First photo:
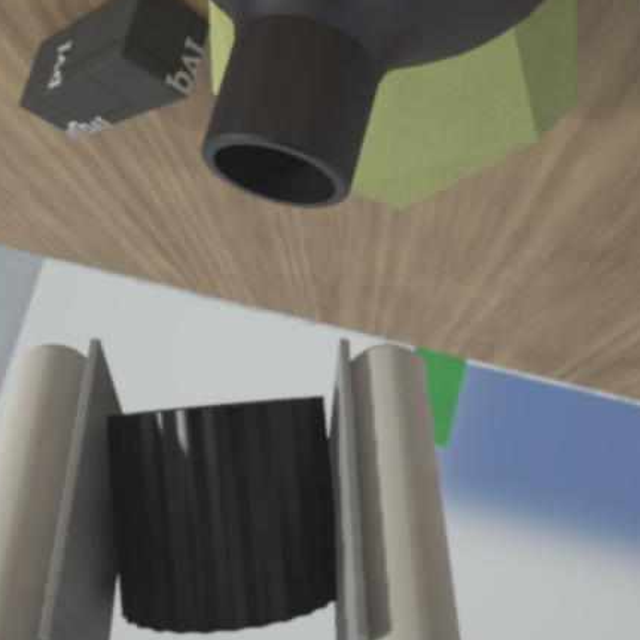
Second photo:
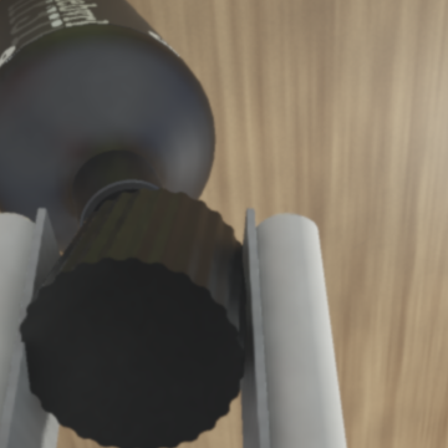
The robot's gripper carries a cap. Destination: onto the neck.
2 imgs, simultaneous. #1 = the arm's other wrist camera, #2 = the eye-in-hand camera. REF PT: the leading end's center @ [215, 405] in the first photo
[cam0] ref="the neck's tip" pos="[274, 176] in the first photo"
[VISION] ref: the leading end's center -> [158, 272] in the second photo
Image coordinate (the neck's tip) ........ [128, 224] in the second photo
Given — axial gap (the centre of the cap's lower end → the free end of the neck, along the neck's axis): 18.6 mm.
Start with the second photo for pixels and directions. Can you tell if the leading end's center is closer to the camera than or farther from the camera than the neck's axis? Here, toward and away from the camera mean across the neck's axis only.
closer
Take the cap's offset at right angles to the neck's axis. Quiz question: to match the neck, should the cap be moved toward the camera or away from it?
Away from it
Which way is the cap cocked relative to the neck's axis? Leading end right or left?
right
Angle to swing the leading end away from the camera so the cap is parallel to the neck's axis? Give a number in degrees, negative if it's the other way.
-13
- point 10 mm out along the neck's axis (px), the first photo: [240, 292]
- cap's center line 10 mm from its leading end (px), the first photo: [226, 527]
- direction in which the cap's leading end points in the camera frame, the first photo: [-0.09, -1.00, 0.04]
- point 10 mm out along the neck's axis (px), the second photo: [144, 265]
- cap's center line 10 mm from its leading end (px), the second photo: [142, 323]
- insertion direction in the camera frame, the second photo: [-0.26, -0.47, 0.84]
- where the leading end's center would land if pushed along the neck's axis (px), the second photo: [126, 192]
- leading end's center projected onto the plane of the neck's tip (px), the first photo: [275, 197]
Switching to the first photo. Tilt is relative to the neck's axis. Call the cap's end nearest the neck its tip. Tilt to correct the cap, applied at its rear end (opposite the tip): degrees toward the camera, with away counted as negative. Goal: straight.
5°
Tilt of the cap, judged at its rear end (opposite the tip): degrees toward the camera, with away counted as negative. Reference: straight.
-5°
